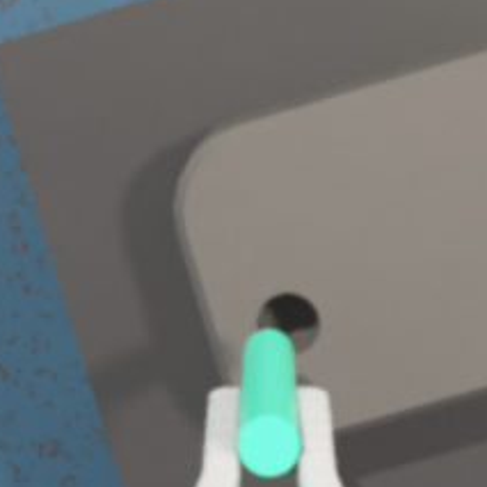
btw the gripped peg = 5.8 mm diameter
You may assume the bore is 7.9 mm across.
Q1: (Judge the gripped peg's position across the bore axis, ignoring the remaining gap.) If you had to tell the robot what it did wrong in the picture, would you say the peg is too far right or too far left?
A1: I'd say it's too far left.

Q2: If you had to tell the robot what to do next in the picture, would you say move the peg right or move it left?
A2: I'd say move it right.

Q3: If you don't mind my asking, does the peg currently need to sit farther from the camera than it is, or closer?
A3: closer

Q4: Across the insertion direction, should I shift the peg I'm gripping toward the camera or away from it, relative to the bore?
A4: I should shift it toward the camera.

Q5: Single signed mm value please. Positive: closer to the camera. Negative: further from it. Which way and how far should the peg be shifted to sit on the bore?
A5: 1
